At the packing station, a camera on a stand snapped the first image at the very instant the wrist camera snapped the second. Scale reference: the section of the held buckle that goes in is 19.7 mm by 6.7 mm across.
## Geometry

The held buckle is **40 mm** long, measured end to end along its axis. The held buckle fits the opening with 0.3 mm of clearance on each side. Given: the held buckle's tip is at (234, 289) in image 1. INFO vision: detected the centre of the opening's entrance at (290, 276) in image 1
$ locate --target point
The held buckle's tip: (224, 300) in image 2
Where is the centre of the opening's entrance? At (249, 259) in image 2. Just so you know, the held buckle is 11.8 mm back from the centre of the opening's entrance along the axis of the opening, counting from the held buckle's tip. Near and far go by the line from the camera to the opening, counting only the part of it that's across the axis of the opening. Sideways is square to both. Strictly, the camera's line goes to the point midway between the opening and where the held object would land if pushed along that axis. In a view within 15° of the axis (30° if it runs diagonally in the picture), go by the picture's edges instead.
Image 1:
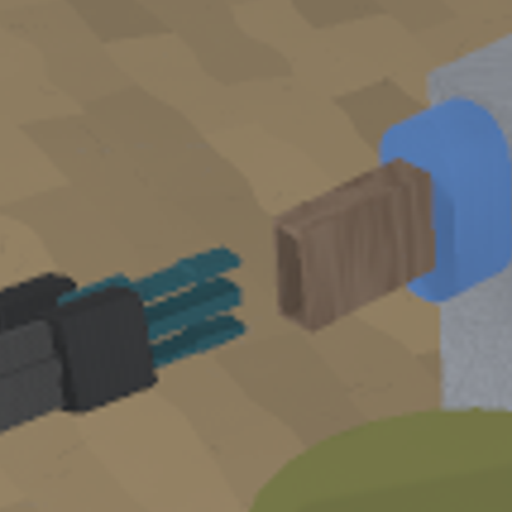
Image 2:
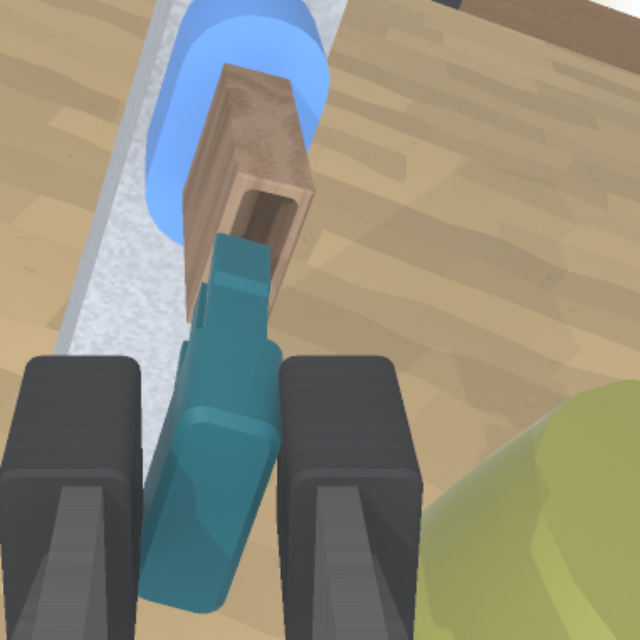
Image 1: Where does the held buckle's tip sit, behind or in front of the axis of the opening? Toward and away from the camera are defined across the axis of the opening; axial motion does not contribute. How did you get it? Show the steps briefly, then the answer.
Image 1: tip at (234, 289), opening at (290, 276)
Image 2: tip at (224, 300), opening at (249, 259)
Let g be the gap along the axis, d the offset away from image 1's camera, and s the offset downward in image 1
s ≈ -2.7 mm
In image 1 it looks 11.6 mm out along the axis: 0.84 g + 0.55 d = 11.6
In image 2 it looks -3.7 mm across the axis (right is positive): -0.97 d + 0.24 s = -3.7
Solving: g = 11.7 mm, d = 3.1 mm
So: behind

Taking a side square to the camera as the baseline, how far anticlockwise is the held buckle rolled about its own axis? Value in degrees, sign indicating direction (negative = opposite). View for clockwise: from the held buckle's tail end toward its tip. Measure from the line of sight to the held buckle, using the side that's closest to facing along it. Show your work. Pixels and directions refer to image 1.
Across its tip, its midline runs from (231, 251) to (237, 326)
Square to the camera, that would run from (219, 249) to (250, 329)
So it's rolled about 33° clockwise
So: -33

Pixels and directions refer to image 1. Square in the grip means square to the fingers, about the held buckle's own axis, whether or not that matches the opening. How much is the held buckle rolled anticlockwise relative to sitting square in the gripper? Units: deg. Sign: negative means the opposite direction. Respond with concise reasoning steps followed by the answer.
Across its tip, its midline runs from (231, 251) to (237, 326)
Square in the fingers, that would run from (225, 248) to (243, 329)
So it's rolled about 15° clockwise
So: -15

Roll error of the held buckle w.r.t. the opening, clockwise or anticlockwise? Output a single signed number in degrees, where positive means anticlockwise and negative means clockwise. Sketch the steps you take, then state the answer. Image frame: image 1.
Across its tip, its midline runs from (231, 251) to (237, 326)
Matched to the opening, that would run from (232, 251) to (236, 326)
So it's rolled about 1° anticlockwise
So: 1

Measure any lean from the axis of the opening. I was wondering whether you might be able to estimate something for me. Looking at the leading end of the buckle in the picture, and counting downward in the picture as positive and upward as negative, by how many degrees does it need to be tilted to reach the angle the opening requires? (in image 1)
-4°

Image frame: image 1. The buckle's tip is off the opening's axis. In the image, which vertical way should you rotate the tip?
Up

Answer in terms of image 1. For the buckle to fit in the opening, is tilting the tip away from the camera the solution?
Yes

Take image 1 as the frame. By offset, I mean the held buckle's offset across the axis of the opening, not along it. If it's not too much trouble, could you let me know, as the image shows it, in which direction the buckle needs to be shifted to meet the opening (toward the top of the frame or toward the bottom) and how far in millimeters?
Toward the bottom of the frame, 2.7 mm
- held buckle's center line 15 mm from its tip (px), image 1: (174, 313)
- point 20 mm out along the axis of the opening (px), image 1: (217, 313)
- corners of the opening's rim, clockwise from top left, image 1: (275, 227), (299, 239), (304, 324), (281, 312)
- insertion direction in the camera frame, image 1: [0.74, -0.28, 0.62]
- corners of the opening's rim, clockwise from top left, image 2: (245, 187), (300, 200), (253, 329), (201, 317)
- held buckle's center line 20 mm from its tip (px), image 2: (214, 396)
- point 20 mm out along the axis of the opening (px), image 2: (260, 349)
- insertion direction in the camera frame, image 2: [-0.04, -0.41, 0.91]
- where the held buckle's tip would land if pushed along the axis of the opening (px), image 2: (220, 250)
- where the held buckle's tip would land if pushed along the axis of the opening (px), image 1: (277, 268)

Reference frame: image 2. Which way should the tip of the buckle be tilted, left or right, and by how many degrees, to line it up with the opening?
Left, 6 degrees

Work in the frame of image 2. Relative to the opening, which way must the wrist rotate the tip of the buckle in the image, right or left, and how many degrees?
Left, 6 degrees
